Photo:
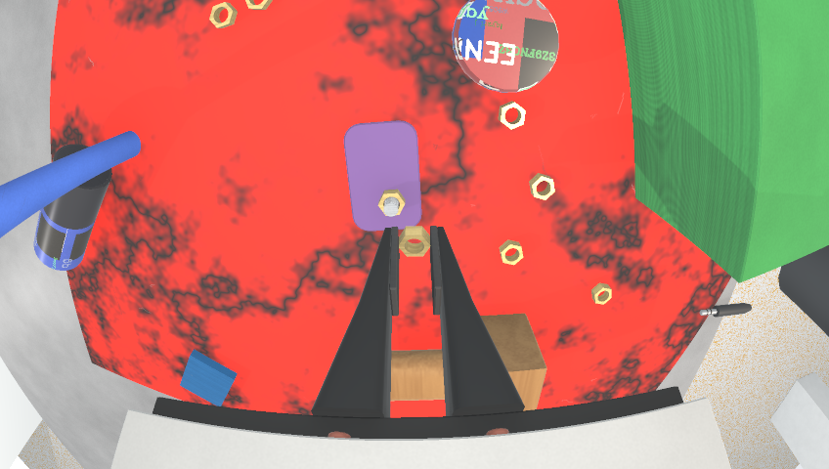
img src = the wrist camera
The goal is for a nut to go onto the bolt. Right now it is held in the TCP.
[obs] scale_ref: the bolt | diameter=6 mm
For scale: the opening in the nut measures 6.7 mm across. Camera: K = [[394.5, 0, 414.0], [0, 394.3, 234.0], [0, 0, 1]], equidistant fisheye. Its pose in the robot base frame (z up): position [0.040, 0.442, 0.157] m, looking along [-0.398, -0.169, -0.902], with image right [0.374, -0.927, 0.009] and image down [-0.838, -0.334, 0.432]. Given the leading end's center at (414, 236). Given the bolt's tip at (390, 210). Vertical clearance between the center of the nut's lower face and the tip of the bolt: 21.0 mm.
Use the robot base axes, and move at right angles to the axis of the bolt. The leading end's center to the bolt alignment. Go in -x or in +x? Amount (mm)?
-x, 2 mm
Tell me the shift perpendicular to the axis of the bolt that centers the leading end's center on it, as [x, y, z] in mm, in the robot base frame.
[-2.2, 9.1, 0.0]
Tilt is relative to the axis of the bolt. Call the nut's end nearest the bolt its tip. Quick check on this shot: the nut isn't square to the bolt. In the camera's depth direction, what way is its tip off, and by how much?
Toward the camera, 15°
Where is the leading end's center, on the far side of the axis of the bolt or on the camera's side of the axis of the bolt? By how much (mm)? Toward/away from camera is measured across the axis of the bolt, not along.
far side, 1 mm
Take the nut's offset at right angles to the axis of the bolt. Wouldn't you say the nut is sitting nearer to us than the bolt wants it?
No
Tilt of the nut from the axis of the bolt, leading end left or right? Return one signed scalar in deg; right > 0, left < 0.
2
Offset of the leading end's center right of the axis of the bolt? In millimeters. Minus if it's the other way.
9
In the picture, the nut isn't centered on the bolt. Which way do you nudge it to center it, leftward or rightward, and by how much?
Leftward, 9 mm
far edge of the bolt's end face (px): (390, 216)
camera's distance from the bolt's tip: 15.5 cm
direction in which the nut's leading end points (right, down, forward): [0.04, -0.66, 0.75]
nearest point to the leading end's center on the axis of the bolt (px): (388, 233)
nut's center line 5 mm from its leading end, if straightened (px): (414, 242)
